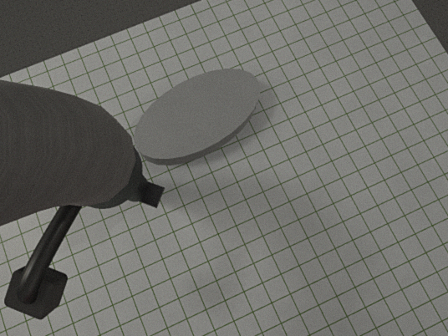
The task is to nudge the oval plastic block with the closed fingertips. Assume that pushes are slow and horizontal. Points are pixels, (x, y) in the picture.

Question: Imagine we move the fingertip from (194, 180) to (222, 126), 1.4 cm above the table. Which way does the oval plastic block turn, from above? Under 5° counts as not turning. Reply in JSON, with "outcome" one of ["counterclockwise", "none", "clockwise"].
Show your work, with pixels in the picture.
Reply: In the picture, it goes mostly up.
The center of mass is at (198, 117).
The push's line passes right of the center of mass.
Pushing up, right of the center of mass, turns it counterclockwise.
Answer: {"outcome": "counterclockwise"}
